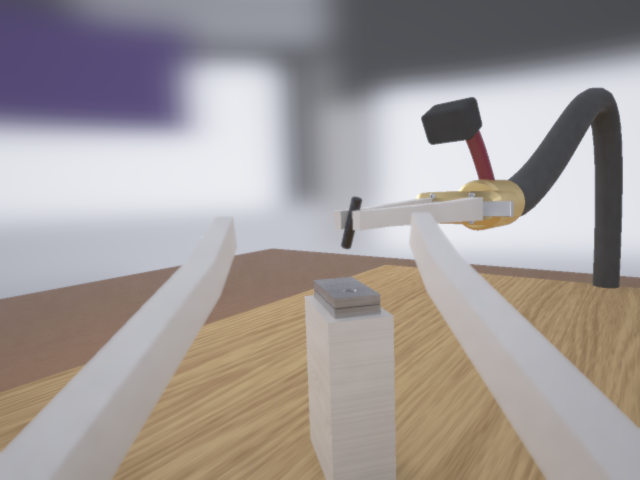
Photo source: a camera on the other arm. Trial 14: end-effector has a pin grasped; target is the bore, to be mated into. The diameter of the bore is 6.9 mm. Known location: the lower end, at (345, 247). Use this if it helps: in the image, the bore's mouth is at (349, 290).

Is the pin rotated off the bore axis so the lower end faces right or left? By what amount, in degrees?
14 degrees left
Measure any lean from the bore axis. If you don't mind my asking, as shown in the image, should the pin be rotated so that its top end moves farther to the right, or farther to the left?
Its top end should move 14° farther to the left.
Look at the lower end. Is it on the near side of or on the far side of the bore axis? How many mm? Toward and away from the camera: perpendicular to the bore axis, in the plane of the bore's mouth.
Hard to tell from this view: somewhere between 8.0 mm to the near side and 4.0 mm to the far side. A closer look or another angle would help.
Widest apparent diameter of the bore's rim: 11 px
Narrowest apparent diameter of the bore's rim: 3 px
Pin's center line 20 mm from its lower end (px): (352, 217)
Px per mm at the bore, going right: 1.6
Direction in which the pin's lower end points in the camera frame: [-0.19, 0.92, 0.33]
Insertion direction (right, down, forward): [0.04, 0.99, 0.12]
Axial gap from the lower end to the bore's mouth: 27.8 mm
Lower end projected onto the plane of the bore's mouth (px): (346, 291)
